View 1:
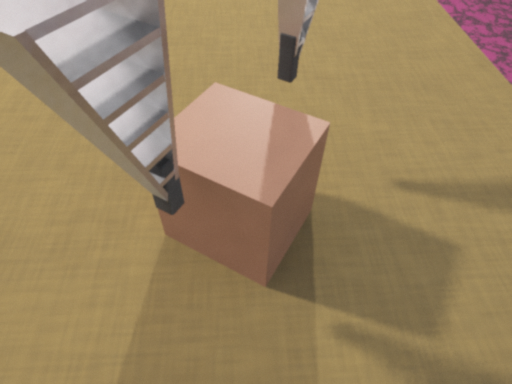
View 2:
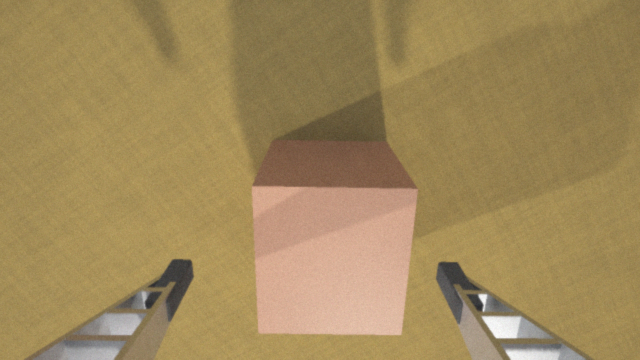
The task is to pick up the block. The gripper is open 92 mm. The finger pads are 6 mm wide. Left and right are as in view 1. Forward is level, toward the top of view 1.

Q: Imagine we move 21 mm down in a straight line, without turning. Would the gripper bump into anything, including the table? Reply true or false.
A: false
